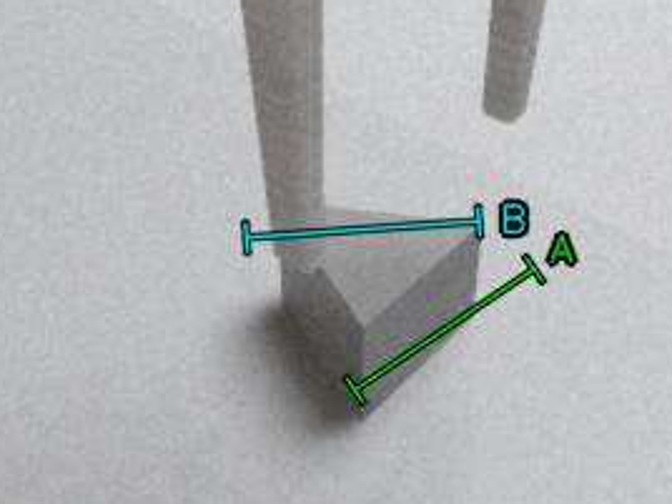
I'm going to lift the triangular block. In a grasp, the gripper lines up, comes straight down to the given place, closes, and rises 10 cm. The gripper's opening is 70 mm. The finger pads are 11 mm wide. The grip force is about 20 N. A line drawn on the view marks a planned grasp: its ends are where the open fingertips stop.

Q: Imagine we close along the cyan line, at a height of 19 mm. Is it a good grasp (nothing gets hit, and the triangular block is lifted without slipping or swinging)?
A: No
